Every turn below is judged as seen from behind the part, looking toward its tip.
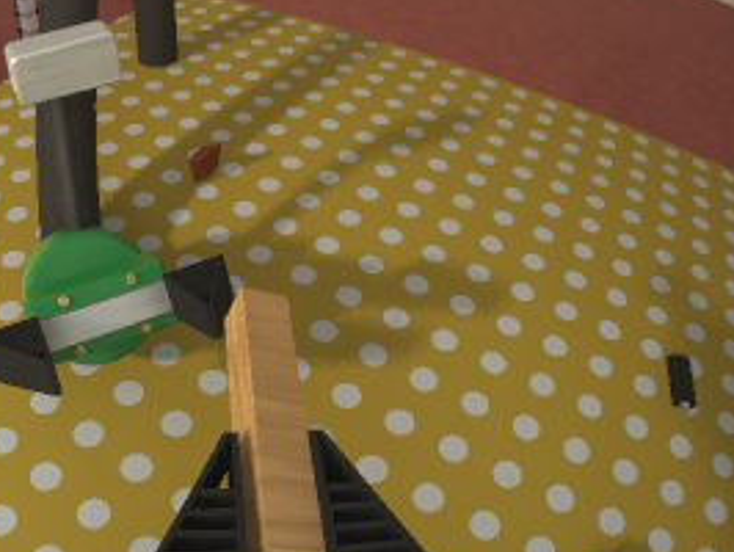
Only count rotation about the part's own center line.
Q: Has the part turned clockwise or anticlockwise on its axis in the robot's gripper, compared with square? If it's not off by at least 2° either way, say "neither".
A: clockwise
